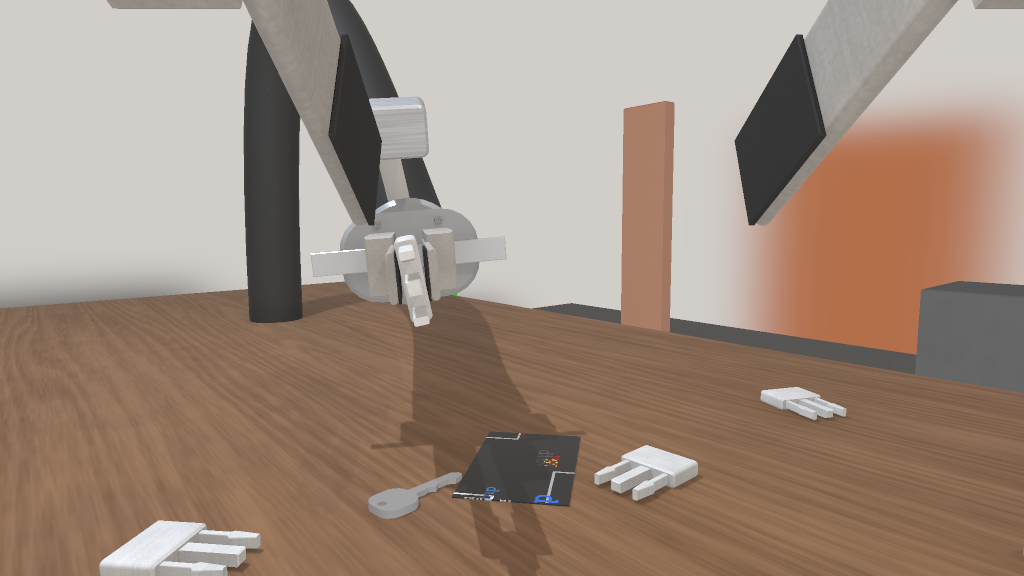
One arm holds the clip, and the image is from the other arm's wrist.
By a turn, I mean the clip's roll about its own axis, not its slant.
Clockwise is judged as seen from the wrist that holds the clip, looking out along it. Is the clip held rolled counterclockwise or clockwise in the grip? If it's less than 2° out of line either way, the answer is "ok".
Clockwise
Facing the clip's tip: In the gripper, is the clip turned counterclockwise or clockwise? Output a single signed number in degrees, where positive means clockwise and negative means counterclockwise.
-7
